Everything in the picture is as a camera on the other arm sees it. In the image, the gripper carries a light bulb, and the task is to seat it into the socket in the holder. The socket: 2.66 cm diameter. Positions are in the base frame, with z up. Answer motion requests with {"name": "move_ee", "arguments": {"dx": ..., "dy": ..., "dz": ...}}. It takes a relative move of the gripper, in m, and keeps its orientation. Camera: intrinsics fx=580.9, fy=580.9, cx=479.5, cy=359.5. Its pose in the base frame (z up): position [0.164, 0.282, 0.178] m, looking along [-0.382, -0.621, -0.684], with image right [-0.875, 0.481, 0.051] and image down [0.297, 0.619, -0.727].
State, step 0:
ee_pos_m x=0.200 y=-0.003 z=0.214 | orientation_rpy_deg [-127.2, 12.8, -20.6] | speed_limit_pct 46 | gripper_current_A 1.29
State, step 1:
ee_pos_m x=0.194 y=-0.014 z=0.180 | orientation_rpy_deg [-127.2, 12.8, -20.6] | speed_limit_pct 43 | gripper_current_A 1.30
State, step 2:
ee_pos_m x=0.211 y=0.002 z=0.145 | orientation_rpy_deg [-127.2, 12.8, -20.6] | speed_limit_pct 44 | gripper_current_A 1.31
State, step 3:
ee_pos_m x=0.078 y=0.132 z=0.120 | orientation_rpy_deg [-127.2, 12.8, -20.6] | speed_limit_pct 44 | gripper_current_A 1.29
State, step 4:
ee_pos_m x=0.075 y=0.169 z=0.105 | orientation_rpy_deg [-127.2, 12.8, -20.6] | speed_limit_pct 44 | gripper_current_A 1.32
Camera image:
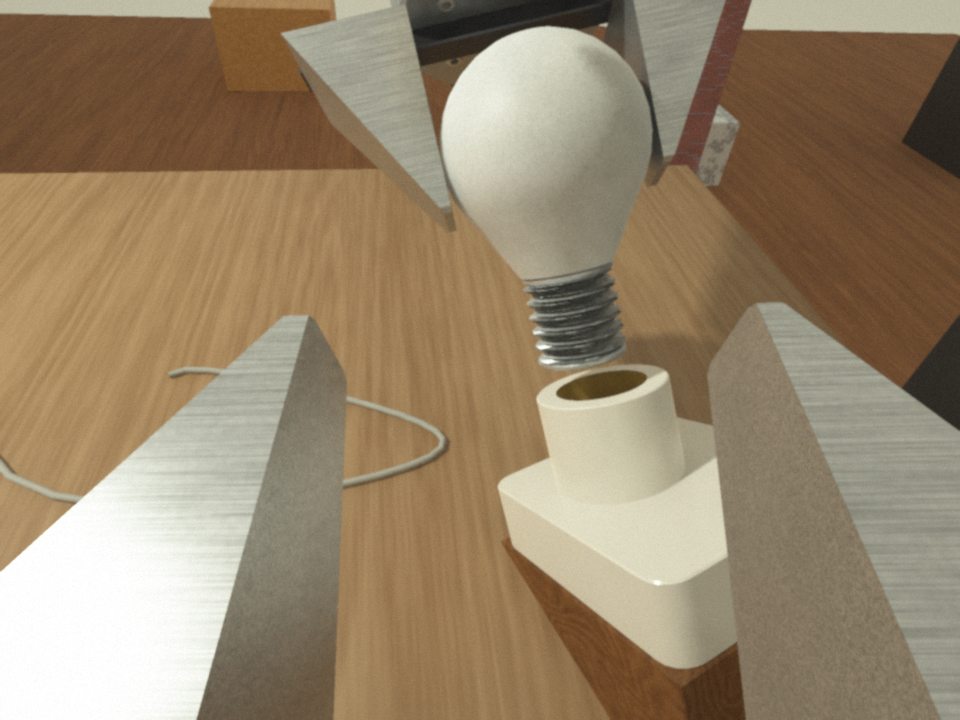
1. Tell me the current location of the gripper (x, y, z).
x=0.075 y=0.169 z=0.105
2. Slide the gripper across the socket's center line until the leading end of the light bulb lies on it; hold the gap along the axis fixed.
{"name": "move_ee", "arguments": {"dx": -0.004, "dy": 0.001, "dz": 0.000}}
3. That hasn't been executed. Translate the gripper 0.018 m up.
{"name": "move_ee", "arguments": {"dx": 0.000, "dy": 0.000, "dz": 0.018}}
